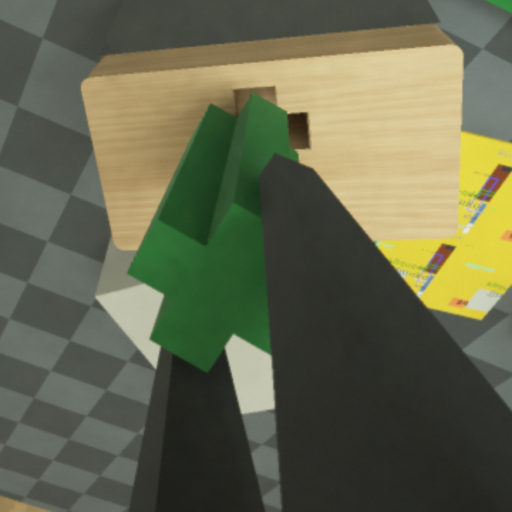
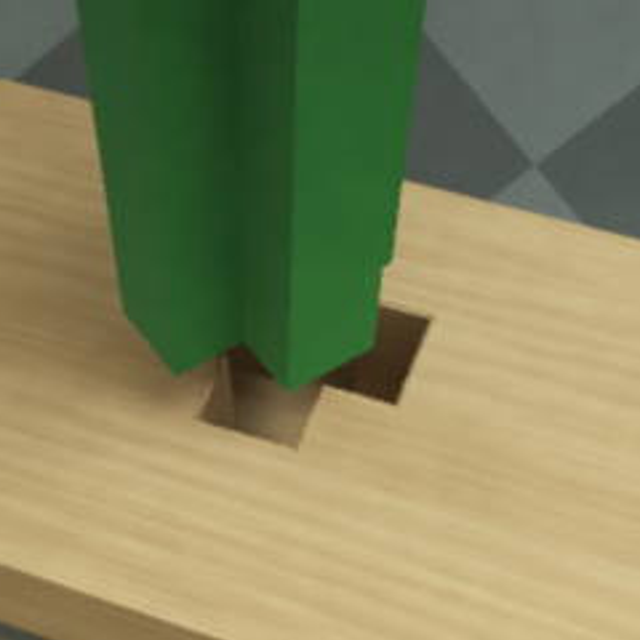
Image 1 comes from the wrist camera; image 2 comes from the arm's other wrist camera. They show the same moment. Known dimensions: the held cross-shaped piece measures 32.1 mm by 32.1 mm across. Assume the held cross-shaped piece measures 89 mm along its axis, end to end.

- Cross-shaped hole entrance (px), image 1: [258, 134]
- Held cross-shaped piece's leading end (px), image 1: [244, 143]
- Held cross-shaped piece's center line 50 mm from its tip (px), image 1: [234, 205]
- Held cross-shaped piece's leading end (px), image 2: [258, 287]
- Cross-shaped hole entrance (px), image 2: [292, 325]
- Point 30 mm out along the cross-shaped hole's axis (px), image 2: [282, 134]
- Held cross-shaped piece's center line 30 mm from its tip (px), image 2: [256, 47]
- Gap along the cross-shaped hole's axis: 6 mm
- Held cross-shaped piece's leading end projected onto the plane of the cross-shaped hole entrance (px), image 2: [260, 316]
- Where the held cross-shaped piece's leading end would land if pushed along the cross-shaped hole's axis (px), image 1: [245, 136]

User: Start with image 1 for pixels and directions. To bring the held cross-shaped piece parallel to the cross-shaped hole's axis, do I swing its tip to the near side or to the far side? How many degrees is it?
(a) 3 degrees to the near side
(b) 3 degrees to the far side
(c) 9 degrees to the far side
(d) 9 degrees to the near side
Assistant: d

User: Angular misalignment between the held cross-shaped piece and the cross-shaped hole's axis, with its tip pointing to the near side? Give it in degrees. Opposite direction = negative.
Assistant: -9

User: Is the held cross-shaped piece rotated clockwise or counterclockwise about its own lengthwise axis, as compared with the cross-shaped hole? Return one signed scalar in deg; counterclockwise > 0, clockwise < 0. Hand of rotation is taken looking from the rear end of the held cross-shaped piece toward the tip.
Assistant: -35

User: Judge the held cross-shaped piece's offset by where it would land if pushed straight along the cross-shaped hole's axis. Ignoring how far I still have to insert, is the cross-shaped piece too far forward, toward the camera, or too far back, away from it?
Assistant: It's too far back.

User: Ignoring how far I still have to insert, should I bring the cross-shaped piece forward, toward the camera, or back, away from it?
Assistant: I should bring it forward.

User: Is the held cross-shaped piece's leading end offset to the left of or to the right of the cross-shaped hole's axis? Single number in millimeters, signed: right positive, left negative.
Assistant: -4

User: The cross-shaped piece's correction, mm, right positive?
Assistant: 4 mm

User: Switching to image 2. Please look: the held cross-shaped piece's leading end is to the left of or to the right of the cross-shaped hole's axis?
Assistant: Left

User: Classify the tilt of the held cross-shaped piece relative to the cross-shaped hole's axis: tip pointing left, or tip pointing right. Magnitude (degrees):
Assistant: Left, 4 degrees

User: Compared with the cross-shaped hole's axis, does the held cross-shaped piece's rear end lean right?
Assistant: Yes
